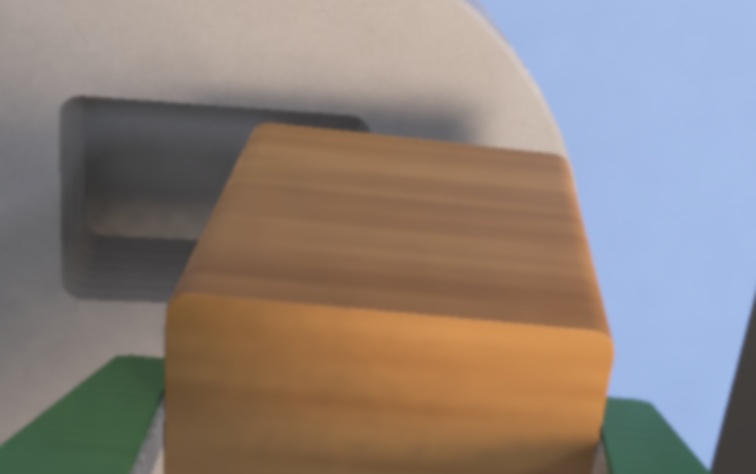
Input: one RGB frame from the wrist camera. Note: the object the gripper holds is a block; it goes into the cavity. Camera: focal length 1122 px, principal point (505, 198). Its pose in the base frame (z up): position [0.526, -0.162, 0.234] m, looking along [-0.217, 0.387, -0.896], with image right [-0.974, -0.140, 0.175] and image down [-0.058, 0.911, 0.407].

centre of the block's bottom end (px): (402, 244)
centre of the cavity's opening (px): (215, 208)
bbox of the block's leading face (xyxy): [242, 120, 572, 355]
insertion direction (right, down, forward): [-0.18, -0.41, 0.90]
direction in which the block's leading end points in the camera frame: [-0.04, -0.40, 0.92]
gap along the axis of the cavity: 22.1 mm
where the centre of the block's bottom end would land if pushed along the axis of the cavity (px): (390, 186)

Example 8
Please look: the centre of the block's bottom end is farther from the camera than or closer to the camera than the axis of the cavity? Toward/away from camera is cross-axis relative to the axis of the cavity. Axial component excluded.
closer

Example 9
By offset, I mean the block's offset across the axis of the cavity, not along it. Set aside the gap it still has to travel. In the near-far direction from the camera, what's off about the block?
It's too near the camera.

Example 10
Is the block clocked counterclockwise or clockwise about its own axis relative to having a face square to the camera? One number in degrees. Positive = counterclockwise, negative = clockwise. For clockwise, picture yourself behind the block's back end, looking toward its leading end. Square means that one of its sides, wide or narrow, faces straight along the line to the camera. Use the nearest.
0

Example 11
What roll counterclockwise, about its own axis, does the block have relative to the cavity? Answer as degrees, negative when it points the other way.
+1

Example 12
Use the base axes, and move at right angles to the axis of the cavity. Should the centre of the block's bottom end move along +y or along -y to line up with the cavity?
+y

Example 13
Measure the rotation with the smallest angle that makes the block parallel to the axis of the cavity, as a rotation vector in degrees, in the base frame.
[0, -8, 0]

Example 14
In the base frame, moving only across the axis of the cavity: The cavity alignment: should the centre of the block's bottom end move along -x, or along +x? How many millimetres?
28.4 mm +x

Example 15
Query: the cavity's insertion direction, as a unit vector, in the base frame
[0.00, 0.00, -1.00]
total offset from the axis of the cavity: 29.0 mm
